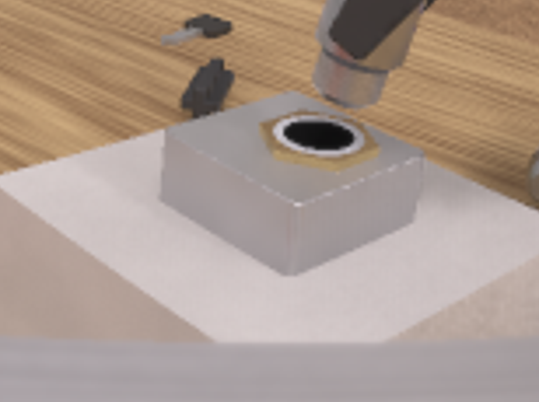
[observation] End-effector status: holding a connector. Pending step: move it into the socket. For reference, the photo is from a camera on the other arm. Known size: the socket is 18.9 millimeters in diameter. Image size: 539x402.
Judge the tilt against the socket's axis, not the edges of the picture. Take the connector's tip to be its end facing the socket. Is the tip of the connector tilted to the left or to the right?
The tip is tilted to the left.
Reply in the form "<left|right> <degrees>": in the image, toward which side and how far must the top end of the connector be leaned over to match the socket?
left 11
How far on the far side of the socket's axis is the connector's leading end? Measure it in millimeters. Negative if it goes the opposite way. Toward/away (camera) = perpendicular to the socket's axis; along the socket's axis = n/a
-6
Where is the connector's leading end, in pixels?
[342, 97]
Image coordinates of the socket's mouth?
[319, 135]
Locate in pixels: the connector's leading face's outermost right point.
[366, 104]
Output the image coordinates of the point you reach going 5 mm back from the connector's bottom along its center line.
[348, 79]
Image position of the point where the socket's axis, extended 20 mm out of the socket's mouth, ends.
[328, 64]
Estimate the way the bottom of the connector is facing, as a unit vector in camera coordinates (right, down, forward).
[-0.29, 0.93, 0.23]
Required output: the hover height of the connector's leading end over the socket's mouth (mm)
14 mm
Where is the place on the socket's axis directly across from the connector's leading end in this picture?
[325, 86]
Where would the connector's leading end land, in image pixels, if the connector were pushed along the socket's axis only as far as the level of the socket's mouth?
[335, 146]
